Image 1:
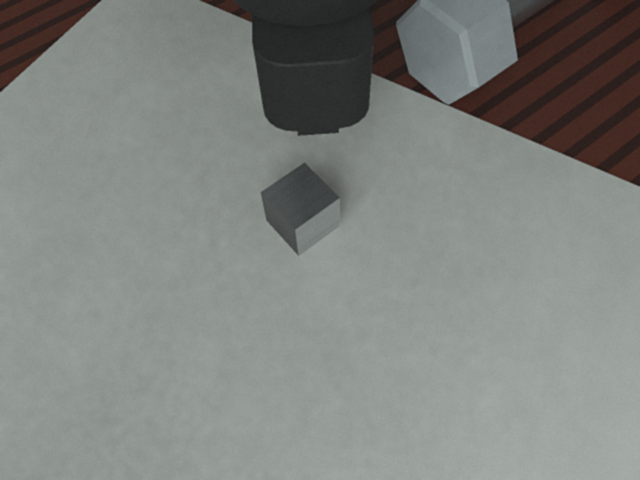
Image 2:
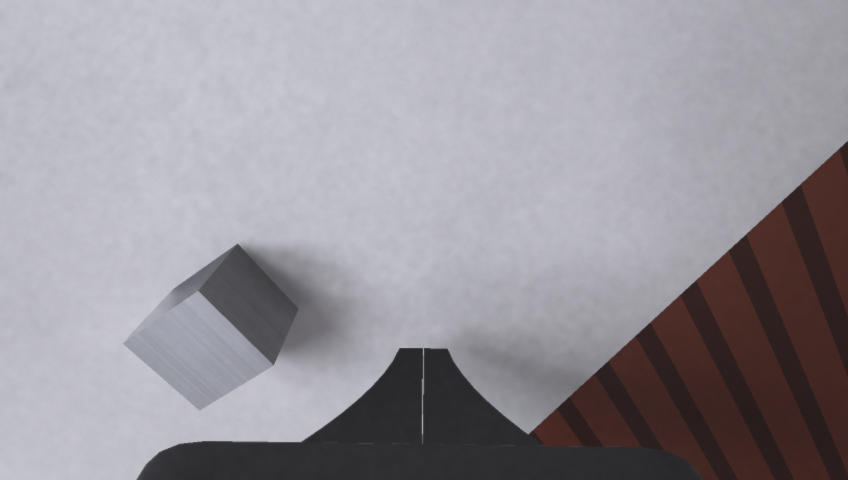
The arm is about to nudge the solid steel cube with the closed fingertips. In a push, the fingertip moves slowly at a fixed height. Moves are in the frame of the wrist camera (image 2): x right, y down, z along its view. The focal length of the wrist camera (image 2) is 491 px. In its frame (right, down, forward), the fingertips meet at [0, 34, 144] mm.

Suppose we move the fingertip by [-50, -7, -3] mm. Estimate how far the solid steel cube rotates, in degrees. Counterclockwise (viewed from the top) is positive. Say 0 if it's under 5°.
0
